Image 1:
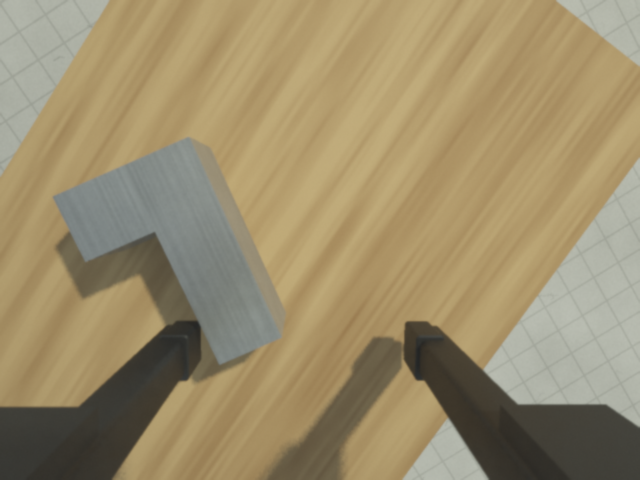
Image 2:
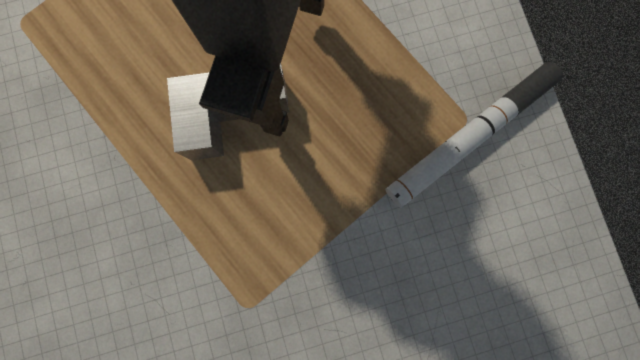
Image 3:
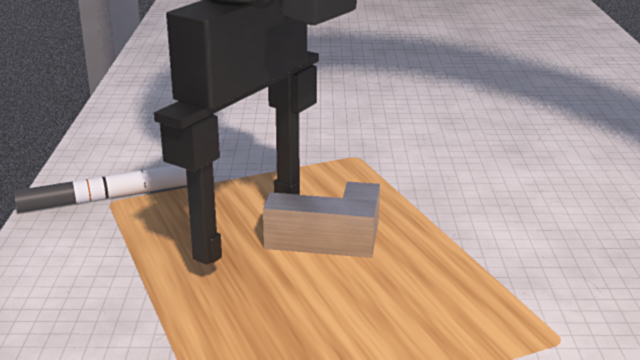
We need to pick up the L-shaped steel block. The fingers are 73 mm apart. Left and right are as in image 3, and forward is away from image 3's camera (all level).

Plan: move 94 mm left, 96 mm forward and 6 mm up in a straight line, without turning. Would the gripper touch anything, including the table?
No.
